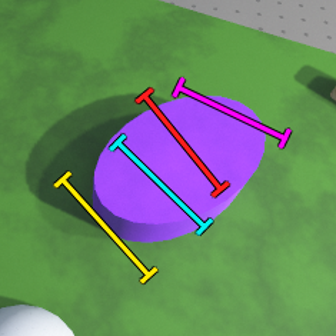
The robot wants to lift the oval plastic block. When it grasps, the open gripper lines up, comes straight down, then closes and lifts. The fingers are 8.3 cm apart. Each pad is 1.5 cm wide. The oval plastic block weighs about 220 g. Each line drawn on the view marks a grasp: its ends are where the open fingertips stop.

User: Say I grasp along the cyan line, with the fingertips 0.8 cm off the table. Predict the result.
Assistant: It's held firmly, and lifts cleanly.
